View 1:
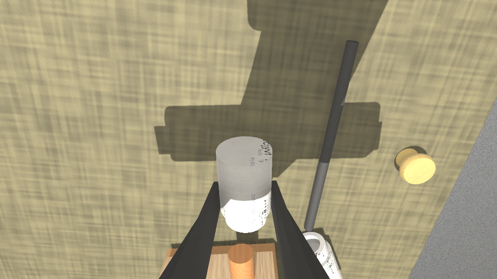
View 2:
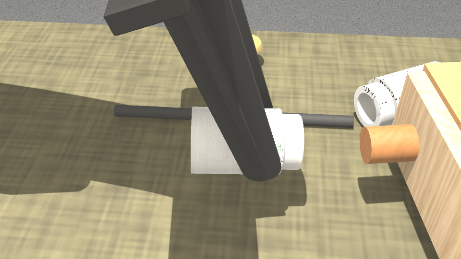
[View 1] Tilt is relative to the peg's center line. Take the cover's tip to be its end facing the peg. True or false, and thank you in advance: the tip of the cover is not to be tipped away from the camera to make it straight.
True
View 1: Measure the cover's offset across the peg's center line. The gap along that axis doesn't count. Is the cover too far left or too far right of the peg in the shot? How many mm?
Right, 5.5 mm
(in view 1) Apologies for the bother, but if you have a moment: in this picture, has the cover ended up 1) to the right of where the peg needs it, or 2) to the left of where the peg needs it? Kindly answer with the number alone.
1
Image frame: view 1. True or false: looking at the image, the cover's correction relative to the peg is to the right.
False
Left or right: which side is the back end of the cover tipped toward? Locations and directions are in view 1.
Right
